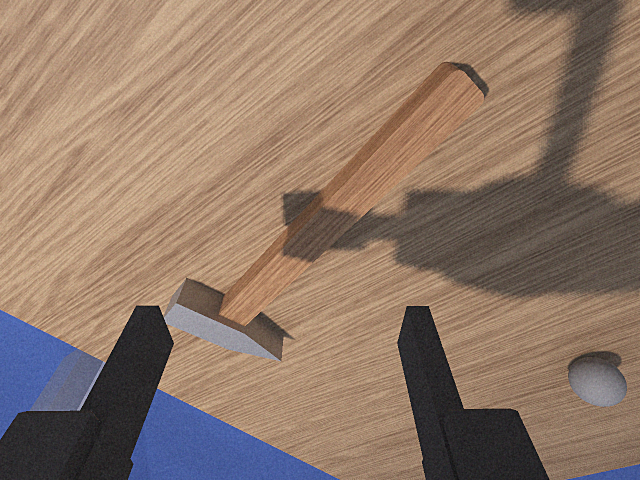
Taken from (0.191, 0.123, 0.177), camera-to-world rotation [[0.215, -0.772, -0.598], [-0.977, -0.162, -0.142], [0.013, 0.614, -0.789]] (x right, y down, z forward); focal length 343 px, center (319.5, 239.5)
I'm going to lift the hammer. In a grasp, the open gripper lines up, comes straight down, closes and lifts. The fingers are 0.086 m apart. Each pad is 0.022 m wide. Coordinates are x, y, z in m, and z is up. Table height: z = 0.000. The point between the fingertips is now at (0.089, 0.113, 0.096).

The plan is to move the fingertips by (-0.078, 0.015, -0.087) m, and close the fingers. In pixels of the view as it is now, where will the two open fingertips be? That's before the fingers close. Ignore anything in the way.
(192, 290) and (316, 290)

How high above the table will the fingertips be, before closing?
0.009 m

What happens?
A finger hits the hammer on the way in.

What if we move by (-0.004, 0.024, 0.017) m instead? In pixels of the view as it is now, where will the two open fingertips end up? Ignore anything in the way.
(73, 366) and (339, 366)

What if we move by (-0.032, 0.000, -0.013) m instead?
(180, 344) and (370, 344)

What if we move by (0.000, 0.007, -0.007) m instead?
(153, 307) and (379, 308)

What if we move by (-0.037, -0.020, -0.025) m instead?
(230, 336) and (402, 336)
